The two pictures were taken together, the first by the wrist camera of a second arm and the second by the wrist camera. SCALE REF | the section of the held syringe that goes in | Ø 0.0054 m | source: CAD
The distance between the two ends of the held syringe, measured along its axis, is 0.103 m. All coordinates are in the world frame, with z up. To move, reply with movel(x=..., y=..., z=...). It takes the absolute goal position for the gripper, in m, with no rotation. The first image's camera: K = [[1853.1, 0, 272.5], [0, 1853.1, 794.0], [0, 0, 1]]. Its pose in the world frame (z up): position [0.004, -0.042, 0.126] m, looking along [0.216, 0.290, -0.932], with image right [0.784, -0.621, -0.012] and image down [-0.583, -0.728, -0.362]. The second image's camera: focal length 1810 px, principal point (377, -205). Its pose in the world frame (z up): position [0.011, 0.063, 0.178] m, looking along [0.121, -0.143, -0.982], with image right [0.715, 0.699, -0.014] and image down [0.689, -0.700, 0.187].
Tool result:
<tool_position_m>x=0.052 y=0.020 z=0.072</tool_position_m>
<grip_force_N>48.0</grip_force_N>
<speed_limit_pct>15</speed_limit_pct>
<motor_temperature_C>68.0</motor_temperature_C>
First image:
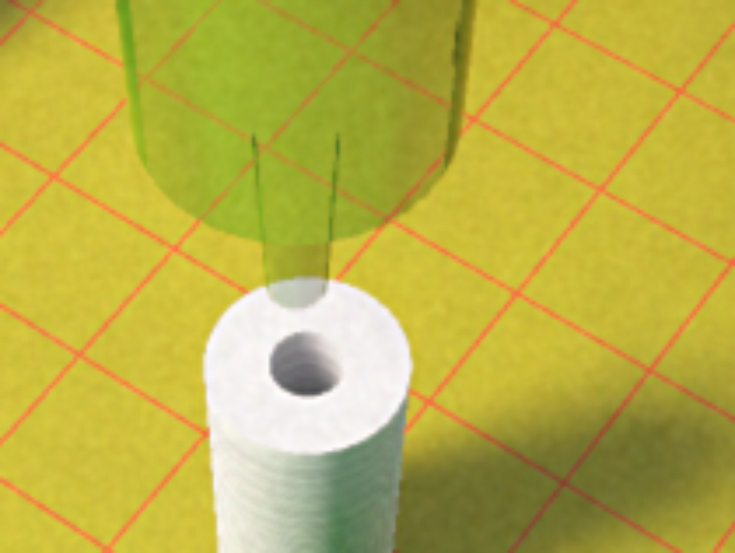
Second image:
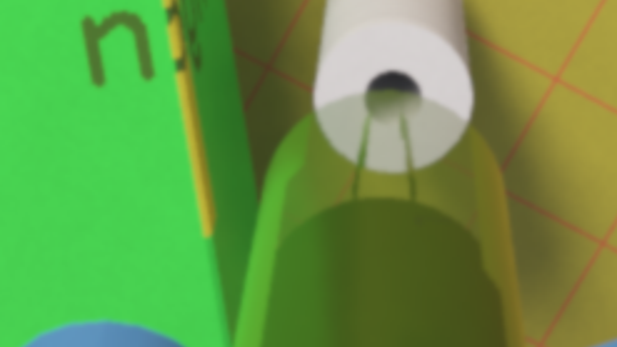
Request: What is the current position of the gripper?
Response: x=0.052 y=0.020 z=0.072

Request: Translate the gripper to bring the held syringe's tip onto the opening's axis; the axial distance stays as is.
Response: movel(x=0.053, y=0.020, z=0.072)

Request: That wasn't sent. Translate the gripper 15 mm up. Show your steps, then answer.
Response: Now at x=0.052 y=0.020 z=0.072
Move by x=0.000 y=0.000 z=0.015
x: 0.052 + 0.000 = 0.052
y: 0.020 + 0.000 = 0.020
z: 0.072 + 0.015 = 0.087
Answer: movel(x=0.052, y=0.020, z=0.087)
